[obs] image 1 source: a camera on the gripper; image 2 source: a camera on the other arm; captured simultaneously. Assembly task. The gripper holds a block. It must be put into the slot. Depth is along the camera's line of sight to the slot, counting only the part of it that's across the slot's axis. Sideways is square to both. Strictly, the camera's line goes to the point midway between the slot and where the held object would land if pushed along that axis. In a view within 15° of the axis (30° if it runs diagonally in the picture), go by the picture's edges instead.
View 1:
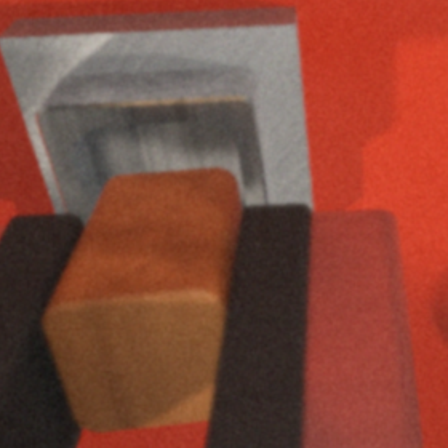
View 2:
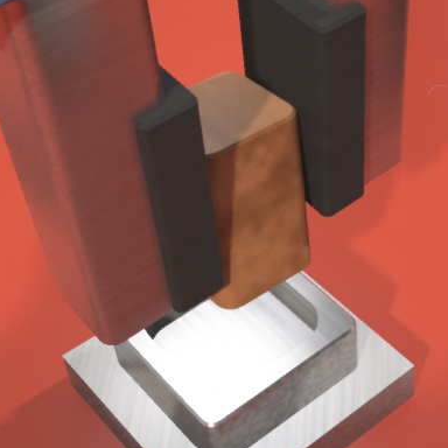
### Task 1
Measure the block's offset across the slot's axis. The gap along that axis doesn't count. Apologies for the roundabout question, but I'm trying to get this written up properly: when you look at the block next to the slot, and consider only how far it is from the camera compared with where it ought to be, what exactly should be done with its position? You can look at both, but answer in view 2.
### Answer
Move it closer to the camera

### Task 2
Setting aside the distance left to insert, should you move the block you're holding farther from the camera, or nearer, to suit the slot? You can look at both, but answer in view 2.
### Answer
Nearer

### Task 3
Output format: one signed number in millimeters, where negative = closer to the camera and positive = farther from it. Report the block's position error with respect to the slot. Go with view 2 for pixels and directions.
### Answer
2.4

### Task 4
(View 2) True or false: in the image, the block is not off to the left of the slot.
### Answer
True

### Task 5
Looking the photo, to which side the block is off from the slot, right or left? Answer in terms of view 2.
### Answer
Right

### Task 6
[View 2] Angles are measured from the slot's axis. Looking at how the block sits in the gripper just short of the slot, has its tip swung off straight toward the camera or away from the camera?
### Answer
Its tip has swung 5° toward the camera.
